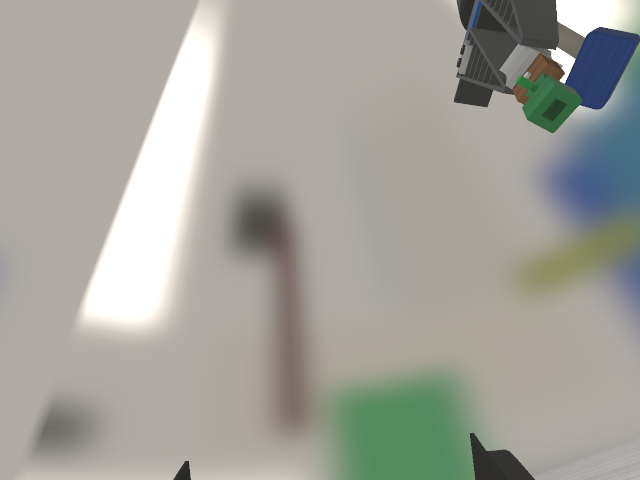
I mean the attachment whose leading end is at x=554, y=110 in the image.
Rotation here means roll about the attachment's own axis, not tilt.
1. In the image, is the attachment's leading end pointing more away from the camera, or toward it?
toward

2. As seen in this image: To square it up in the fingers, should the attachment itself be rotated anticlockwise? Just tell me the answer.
yes

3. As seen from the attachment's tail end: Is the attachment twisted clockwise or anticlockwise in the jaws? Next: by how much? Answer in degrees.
19° anticlockwise
